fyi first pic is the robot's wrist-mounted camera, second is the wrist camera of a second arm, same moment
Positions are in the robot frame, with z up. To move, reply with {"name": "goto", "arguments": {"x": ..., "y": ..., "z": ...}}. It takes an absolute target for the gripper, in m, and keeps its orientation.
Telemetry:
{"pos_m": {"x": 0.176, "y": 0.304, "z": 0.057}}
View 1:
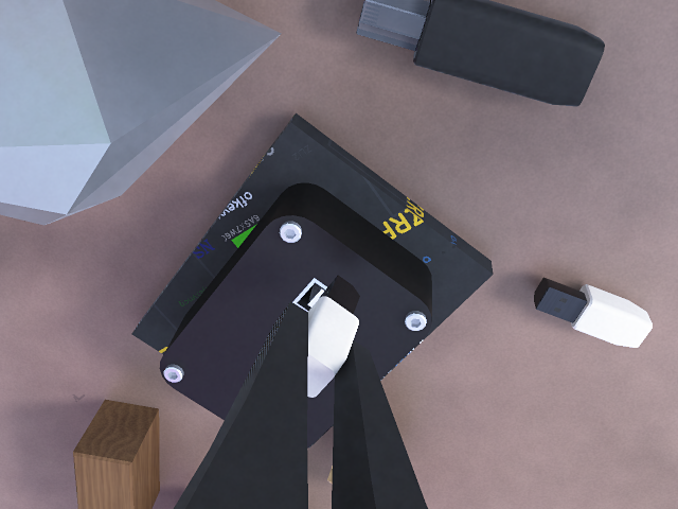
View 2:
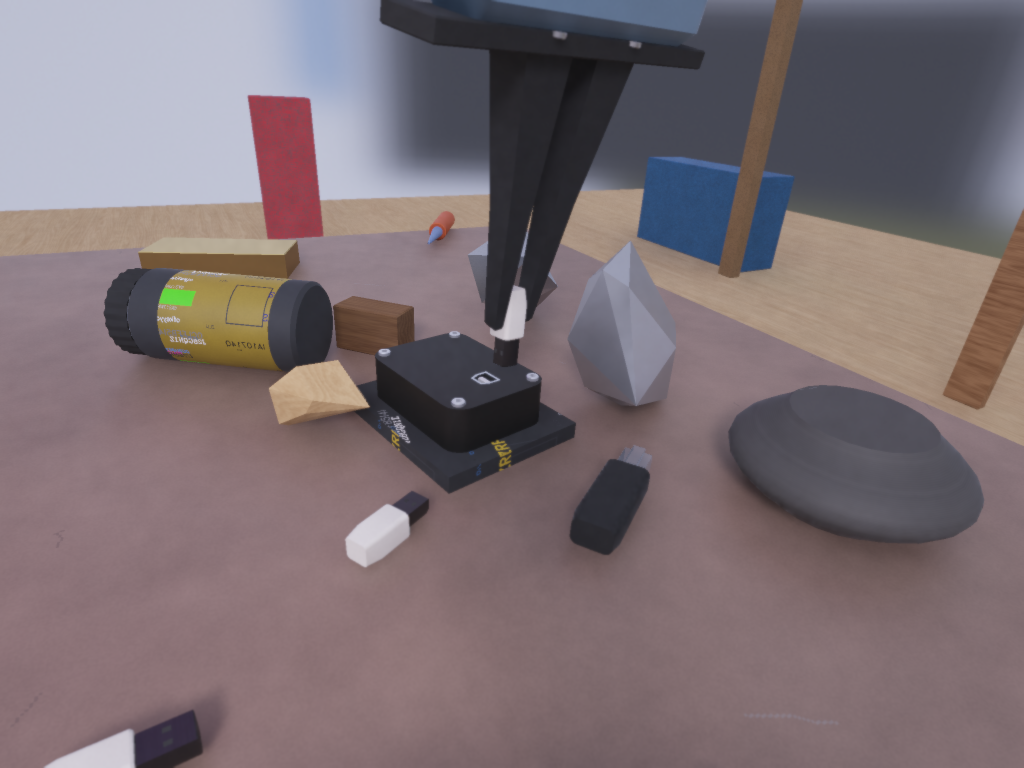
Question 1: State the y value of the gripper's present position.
0.304
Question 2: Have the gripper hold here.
{"name": "goto", "arguments": {"x": 0.176, "y": 0.304, "z": 0.057}}
